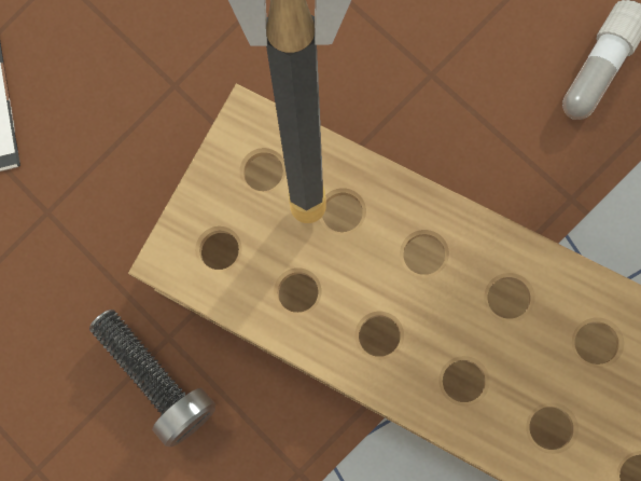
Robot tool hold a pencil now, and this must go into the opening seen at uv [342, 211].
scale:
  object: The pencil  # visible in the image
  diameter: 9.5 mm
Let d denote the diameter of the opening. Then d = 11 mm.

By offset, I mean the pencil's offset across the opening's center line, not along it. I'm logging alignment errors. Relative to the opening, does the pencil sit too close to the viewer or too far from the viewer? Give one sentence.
It sits too far from the viewer.
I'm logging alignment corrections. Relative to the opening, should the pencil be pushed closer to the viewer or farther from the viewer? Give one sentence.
It should be pushed closer to the viewer.
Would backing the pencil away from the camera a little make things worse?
Yes
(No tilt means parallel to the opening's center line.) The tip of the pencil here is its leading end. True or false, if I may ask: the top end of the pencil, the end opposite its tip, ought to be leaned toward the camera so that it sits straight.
True
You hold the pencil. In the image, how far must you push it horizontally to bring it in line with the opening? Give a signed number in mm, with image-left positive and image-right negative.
-8.5 mm
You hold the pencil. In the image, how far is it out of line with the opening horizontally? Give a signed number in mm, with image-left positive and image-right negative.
+8.5 mm
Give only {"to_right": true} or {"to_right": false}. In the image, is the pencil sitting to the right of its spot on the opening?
{"to_right": false}
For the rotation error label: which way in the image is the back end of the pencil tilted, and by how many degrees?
Right, 4°
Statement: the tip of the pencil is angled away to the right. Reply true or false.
false
